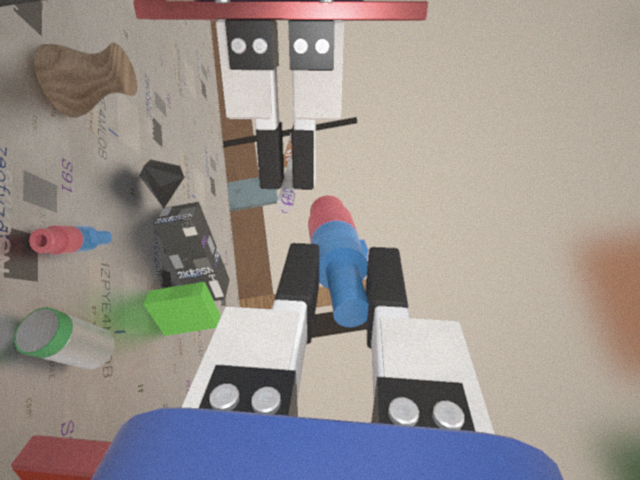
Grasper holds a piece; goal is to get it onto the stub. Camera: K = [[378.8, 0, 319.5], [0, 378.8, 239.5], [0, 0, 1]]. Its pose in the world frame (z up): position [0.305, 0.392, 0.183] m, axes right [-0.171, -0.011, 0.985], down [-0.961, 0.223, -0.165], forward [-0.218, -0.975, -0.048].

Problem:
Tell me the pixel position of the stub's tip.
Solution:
[284, 205]

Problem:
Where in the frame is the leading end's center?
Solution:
[327, 210]

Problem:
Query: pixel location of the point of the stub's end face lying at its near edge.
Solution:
[285, 198]

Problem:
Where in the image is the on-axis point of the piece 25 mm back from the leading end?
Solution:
[335, 242]

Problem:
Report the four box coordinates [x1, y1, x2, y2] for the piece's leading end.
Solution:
[309, 194, 344, 225]

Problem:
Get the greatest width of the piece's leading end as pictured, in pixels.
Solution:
35

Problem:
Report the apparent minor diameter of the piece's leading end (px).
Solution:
30

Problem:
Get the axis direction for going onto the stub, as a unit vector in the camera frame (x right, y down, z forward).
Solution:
[0.03, -0.53, 0.85]

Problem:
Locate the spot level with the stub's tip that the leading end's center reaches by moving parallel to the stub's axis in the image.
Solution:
[327, 206]

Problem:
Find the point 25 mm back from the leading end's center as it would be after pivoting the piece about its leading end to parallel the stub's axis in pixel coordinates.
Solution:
[326, 242]

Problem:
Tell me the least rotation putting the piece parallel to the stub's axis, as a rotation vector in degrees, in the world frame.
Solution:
[-7, -2, -2]

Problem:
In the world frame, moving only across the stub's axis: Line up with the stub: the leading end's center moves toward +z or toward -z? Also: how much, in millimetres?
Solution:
18.1 mm -z

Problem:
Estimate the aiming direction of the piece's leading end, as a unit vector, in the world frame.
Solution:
[0.35, -0.93, -0.05]

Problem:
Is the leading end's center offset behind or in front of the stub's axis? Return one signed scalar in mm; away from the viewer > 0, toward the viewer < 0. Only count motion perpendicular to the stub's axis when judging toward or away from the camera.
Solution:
-2.5

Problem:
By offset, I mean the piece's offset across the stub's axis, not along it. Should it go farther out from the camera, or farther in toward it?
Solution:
Farther out from the camera, 2.5 mm.

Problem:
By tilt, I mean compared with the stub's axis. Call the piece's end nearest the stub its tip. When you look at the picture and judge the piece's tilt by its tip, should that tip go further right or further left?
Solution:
The tip should go further right.

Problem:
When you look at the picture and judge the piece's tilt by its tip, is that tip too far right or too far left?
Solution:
The tip is too far left.
